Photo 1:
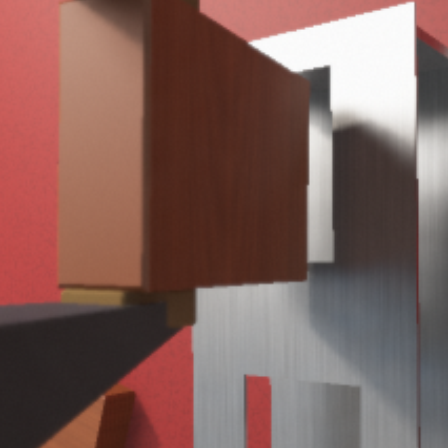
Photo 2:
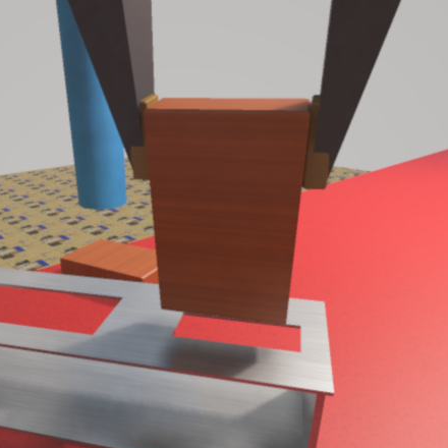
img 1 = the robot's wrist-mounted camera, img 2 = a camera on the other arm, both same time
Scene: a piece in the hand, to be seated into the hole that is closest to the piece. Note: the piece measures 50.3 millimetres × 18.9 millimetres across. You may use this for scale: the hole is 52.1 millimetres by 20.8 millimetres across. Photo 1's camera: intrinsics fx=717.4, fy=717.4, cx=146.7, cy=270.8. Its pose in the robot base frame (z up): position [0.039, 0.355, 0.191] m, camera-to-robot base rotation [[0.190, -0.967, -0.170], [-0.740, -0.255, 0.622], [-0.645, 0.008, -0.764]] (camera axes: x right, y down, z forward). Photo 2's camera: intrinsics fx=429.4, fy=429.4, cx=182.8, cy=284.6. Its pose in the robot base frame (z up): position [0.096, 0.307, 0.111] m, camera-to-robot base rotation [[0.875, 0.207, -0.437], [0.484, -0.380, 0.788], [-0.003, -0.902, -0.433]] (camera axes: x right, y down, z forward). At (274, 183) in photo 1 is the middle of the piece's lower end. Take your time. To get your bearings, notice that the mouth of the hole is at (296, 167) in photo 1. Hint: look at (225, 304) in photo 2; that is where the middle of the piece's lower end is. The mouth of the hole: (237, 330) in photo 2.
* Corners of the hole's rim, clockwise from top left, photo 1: (262, 78), (331, 64), (333, 262), (264, 263)
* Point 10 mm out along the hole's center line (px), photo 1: (278, 163)
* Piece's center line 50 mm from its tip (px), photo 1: (181, 160)
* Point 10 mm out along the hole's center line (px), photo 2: (238, 309)
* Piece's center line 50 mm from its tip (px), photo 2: (227, 189)
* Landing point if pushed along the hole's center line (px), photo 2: (224, 328)
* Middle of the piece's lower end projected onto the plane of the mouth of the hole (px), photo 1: (296, 187)

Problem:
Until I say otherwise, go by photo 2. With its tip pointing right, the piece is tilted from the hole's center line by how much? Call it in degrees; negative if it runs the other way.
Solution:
1

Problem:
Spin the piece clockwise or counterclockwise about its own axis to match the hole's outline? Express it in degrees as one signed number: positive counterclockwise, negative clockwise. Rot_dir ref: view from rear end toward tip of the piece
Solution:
1

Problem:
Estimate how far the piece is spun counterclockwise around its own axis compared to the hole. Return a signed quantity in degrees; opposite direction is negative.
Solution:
-1

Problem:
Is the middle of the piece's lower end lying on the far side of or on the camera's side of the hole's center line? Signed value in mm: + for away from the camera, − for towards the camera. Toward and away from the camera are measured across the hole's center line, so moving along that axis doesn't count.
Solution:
1

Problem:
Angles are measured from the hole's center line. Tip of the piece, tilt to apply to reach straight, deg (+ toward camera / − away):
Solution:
8°

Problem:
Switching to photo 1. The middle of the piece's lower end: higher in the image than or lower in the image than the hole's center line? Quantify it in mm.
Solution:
Lower, 5 mm

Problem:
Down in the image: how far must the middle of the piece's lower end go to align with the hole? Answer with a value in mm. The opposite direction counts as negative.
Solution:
-5
